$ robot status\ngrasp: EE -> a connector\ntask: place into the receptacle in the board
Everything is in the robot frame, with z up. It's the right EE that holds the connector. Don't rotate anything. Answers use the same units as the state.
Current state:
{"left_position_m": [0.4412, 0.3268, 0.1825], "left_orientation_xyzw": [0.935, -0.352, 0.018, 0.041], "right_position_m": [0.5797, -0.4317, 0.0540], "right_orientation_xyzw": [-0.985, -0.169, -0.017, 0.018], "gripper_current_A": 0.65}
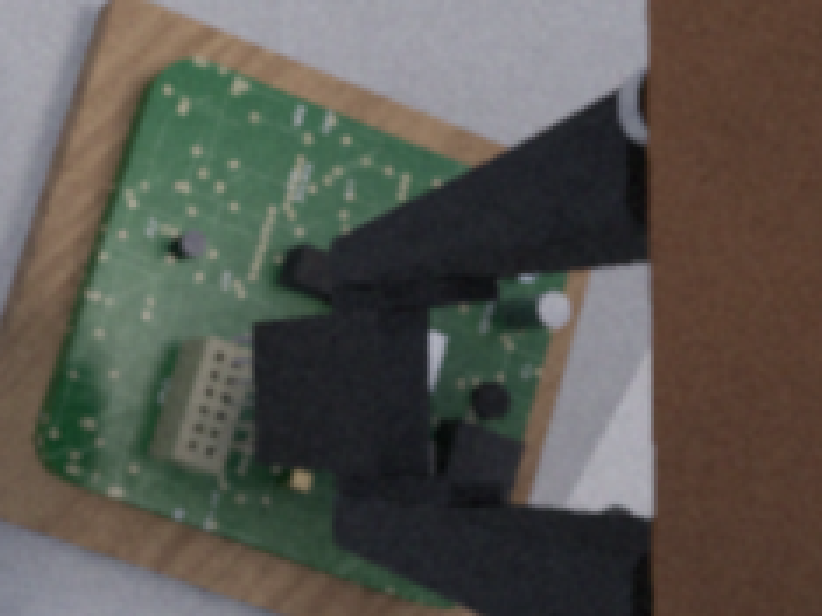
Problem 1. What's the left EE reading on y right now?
0.3268 m
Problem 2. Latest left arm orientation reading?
[0.935, -0.352, 0.018, 0.041]
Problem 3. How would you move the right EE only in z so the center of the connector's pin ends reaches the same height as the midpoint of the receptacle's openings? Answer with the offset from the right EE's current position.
[0.0000, 0.0000, -0.0160]
